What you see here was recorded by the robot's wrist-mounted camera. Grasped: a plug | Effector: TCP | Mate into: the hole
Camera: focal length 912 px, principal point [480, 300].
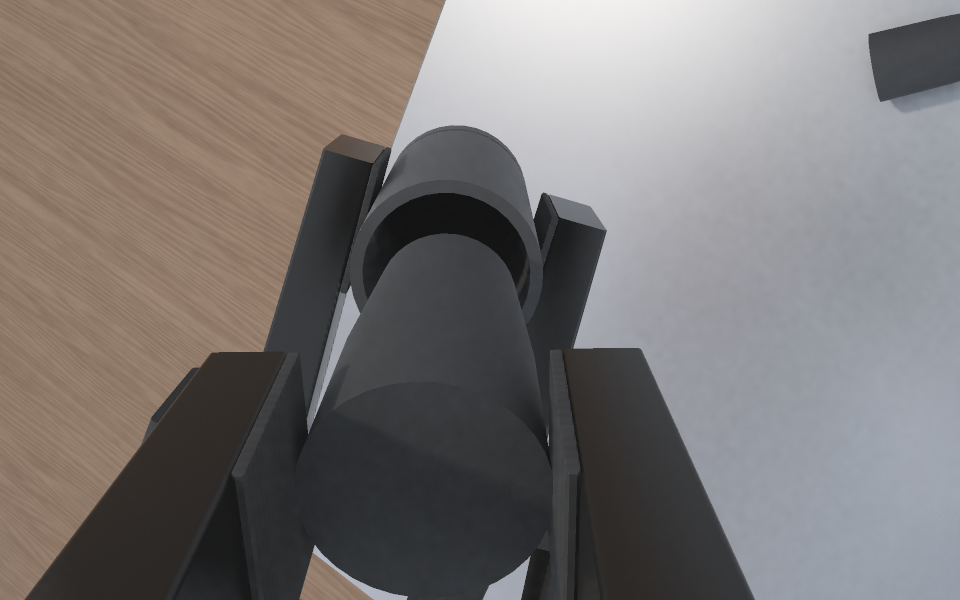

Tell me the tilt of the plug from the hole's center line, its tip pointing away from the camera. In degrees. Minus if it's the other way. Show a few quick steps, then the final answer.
If it were straight, the plug would be seen about 19° from end-on
It's seen about 24° from end-on
Its tail end leans 24 - 19 = 5° farther from the camera, so its tip points closer to the camera
=> -5
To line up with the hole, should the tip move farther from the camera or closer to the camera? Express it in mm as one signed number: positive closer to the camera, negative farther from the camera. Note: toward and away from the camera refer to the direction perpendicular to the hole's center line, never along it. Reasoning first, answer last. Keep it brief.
Tip at [447, 298], hole at [446, 275]
Gap along the axis ≈ 2.0 mm
Pushed straight in, it lands at [447, 293]
Its miss has a component of 18.1 px farther from the camera
Scale that way ≈ 6.78 px/mm
Offset = 18.1 / 6.78 = 2.7 mm
=> 2.7
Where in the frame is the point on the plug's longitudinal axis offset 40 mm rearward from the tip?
[428, 461]
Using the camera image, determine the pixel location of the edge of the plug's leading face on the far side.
[439, 358]
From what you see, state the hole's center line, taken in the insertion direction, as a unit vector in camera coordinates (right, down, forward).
[0.00, -0.32, 0.95]
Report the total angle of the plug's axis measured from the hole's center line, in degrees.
5°
